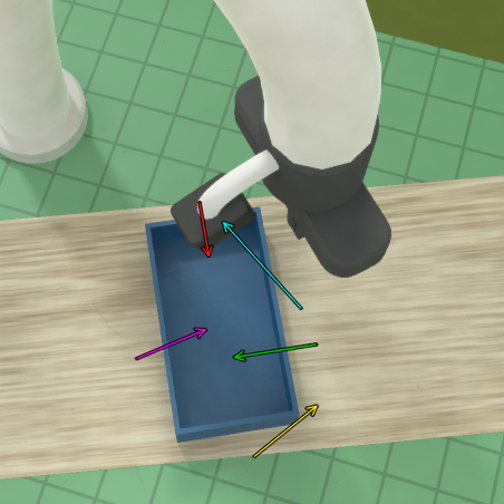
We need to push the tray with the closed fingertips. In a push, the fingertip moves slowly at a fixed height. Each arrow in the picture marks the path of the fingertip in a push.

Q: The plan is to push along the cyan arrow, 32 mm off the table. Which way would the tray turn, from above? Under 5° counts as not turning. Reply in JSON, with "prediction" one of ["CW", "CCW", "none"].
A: {"prediction": "CCW"}
